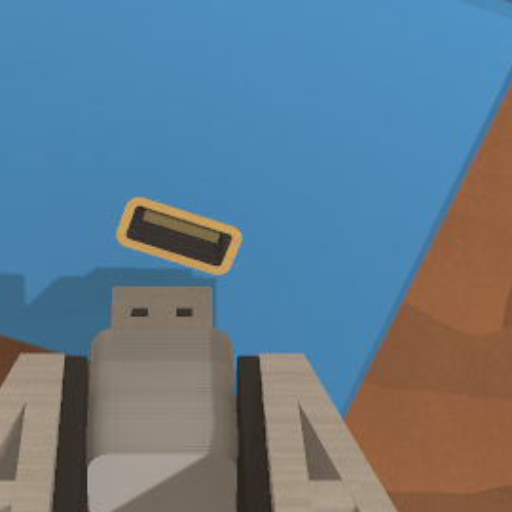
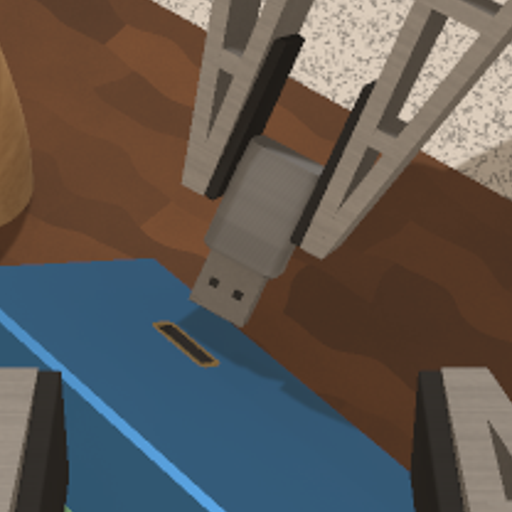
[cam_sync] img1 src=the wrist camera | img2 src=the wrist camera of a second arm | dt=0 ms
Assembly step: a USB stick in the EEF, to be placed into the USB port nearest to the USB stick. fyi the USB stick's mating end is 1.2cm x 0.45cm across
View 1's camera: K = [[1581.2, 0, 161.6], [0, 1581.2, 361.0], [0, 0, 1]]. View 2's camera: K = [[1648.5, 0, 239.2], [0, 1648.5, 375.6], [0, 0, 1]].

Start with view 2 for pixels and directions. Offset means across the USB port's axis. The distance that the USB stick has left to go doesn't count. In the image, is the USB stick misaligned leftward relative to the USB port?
No
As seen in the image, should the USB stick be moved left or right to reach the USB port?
Left
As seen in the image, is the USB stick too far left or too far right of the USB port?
Too far right
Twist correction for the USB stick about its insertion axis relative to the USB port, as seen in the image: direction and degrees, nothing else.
clockwise 18°
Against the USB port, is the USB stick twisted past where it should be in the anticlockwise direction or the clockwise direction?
anticlockwise
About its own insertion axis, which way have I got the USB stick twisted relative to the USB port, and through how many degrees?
Counterclockwise, through 18 degrees.
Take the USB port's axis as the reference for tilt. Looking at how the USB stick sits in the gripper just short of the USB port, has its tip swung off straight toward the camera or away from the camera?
Its tip has swung 2° toward the camera.
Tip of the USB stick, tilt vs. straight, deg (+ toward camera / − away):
2°
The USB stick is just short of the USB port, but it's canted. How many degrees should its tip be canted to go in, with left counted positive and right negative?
+4°
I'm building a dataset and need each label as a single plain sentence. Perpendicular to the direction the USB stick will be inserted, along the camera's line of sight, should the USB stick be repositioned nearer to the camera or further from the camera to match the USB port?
It should be repositioned nearer to the camera.
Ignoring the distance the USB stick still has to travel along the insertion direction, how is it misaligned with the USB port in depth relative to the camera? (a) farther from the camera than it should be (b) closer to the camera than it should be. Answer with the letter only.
a
